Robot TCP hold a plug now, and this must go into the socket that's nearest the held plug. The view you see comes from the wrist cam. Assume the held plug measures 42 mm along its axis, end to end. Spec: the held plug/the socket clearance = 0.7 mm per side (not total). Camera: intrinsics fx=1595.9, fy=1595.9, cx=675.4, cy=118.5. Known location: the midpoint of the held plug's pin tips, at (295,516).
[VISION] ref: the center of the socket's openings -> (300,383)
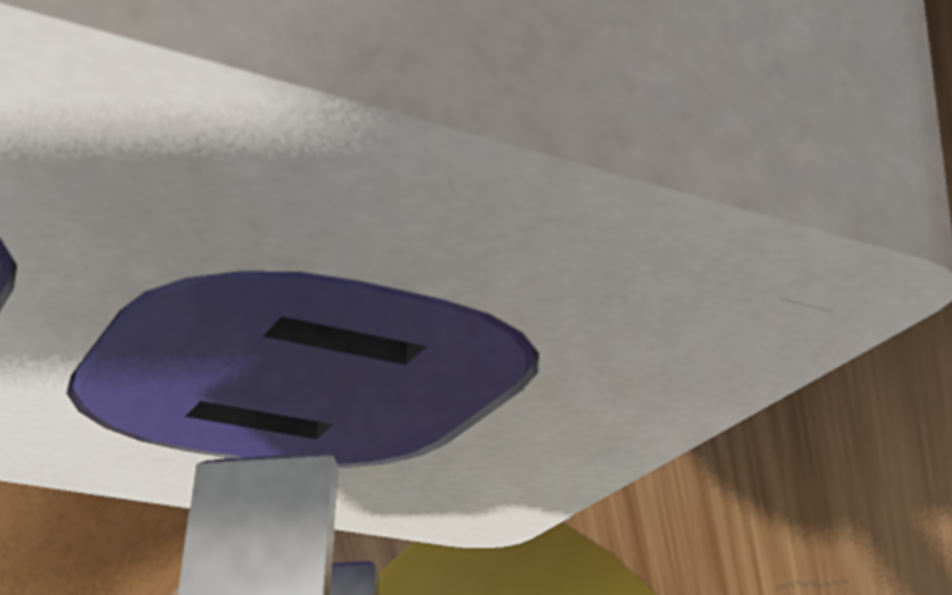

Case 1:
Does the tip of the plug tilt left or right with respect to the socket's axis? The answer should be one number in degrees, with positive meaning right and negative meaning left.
-1

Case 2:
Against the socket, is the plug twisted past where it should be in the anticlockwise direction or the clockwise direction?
anticlockwise

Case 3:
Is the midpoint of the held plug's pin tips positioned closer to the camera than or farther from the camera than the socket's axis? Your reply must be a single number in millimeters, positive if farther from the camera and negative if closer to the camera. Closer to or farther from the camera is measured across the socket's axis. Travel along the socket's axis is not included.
-1.2

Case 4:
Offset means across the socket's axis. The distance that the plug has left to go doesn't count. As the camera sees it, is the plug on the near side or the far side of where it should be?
the near side

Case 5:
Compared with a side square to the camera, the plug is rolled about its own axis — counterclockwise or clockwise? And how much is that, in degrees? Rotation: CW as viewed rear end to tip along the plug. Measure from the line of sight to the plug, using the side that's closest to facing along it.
13 degrees counterclockwise

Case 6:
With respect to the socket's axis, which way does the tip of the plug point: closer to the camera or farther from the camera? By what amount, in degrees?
7 degrees farther

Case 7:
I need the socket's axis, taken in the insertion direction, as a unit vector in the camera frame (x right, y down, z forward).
[-0.02, -0.86, 0.52]

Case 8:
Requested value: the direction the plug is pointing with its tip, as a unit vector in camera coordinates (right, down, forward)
[-0.06, -0.79, 0.61]

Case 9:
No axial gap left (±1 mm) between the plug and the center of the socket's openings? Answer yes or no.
No

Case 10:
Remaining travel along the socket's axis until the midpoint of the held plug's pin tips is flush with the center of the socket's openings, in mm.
7.5 mm

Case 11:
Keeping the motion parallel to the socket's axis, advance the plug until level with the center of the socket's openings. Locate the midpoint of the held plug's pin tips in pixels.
(309,375)
